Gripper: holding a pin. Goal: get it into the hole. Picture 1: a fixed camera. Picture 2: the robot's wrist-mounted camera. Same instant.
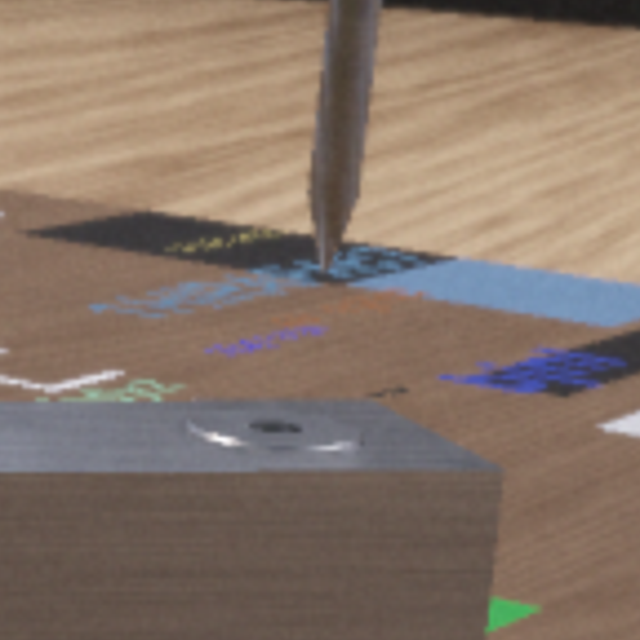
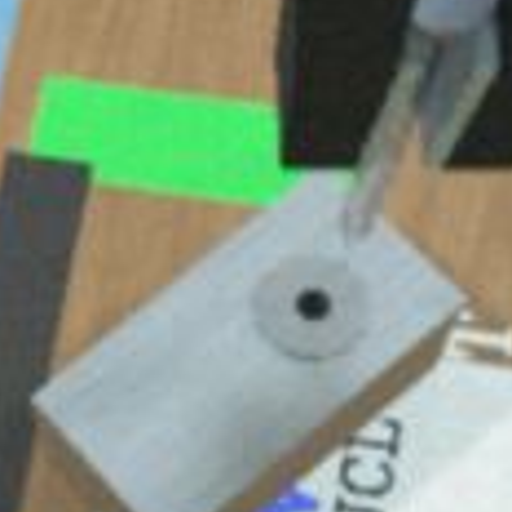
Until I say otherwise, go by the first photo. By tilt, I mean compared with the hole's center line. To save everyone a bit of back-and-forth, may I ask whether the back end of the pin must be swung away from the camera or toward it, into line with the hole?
Away
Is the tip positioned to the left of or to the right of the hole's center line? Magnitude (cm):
0.36 cm right
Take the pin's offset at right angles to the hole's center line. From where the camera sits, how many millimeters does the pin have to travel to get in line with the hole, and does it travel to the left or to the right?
3.6 mm, to the left
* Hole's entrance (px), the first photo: x=275, y=427
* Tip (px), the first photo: x=324, y=271
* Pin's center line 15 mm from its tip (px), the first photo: x=340, y=128
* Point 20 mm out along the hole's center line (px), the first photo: x=291, y=239
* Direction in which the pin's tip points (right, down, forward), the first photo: [-0.06, 0.95, 0.29]
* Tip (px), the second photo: x=347, y=244
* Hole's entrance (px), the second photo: x=313, y=304
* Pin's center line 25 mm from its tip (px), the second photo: x=378, y=161
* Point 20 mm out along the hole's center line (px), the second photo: x=327, y=245
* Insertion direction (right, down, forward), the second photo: [0.08, 0.31, 0.95]
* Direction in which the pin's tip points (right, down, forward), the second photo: [0.04, 0.27, 0.96]
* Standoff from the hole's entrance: 1.69 cm
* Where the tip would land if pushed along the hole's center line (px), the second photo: x=334, y=294
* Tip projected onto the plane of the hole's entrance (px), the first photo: x=310, y=429
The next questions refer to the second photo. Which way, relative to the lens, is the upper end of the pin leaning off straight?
Toward the lens
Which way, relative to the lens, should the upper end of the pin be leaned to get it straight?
Away from the lens
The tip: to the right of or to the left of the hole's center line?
Right
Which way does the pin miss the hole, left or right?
right
